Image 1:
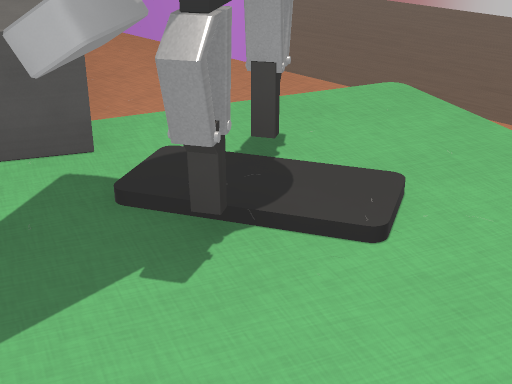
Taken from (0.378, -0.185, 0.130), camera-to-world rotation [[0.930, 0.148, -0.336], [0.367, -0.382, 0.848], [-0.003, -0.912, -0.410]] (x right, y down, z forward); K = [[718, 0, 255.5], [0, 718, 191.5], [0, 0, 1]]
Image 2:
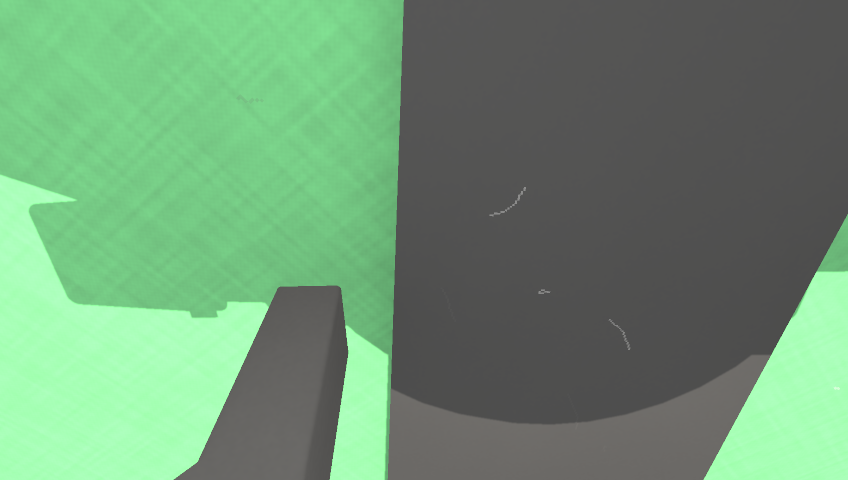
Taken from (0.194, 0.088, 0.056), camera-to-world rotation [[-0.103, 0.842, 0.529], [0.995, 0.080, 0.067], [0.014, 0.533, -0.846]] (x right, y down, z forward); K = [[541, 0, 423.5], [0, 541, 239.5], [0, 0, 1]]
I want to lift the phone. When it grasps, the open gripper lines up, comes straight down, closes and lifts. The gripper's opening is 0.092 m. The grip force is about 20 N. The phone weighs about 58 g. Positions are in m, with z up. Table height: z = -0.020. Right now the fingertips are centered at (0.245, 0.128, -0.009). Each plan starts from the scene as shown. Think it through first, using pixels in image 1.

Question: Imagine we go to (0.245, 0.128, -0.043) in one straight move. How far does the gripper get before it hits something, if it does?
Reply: Path of the gripper's tip: (240, 167) to (241, 228)
Height above the table: 0.011 m to -0.023 m
After 0.012 m, a finger hits the table at (198, 225).
Answer: About 0.012 m

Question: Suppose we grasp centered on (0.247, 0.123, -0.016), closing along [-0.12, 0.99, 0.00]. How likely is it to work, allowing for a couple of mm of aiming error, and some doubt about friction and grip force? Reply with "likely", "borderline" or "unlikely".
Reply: Open fingertips: (211, 223) and (262, 152)
Their height above the table: 0.004 m
Way in: clear.
The fingers overlap it by 0.004 m from their tips.
Width at the pads: 0.065 m
Once gripped, the pads press on it head-on.
Weight: about 58 g
Center of mass: (260, 188), 0.012 m horizontally from the middle of where it's gripped
The pads can hold that.
Answer: likely
